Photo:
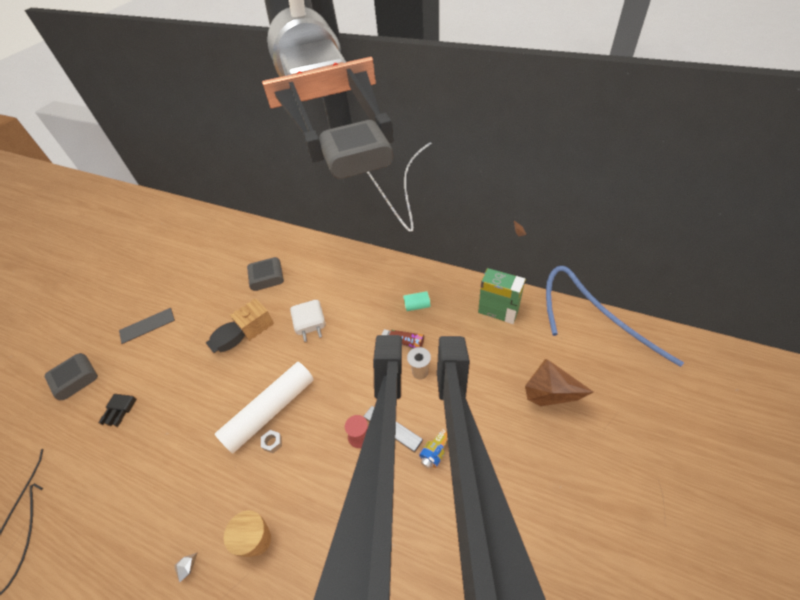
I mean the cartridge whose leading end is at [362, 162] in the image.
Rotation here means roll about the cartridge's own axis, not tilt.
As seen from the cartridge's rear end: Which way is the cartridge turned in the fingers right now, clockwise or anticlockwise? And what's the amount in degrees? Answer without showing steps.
0.0 degrees
